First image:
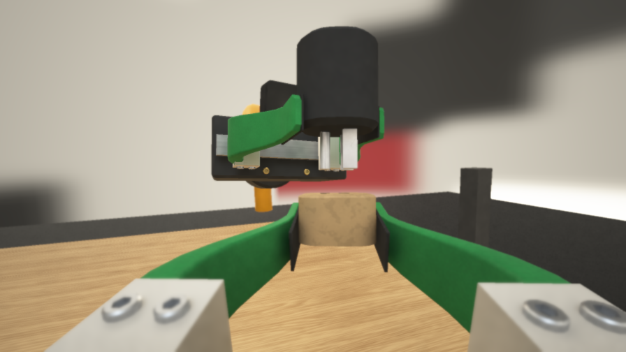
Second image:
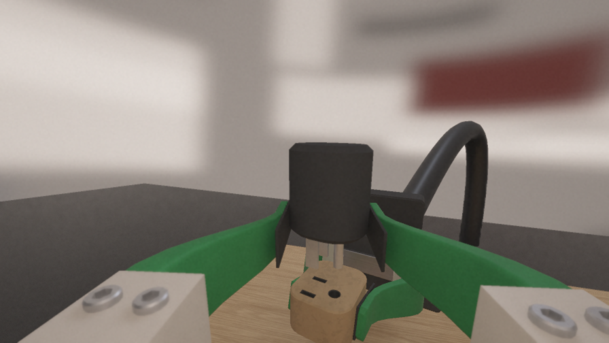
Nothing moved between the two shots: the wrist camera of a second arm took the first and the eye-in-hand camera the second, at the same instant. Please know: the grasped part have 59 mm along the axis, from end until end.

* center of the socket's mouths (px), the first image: x=336, y=193
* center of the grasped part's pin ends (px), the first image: x=337, y=169
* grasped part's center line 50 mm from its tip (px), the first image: x=336, y=64
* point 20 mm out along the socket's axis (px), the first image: x=336, y=152
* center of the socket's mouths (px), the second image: x=323, y=289
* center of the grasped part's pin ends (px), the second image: x=326, y=264
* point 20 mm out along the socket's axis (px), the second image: x=324, y=252
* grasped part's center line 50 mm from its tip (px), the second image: x=329, y=164
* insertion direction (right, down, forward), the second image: [-0.01, 0.98, 0.20]
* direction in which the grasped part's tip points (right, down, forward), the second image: [-0.01, 0.98, 0.20]
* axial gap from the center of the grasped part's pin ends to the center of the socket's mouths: 11 mm
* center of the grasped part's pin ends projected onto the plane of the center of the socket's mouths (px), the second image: x=326, y=284
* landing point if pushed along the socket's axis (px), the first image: x=337, y=193

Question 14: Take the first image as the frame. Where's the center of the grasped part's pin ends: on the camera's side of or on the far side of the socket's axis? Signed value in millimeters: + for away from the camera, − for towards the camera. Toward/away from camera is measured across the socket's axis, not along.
-5

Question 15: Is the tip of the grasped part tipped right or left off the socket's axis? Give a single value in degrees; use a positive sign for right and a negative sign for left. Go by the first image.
0

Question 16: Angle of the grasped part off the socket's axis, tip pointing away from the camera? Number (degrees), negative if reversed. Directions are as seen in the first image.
0

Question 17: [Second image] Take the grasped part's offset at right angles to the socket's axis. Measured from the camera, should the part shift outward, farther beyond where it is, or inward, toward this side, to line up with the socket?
Inward

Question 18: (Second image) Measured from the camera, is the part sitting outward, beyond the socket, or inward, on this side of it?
Outward
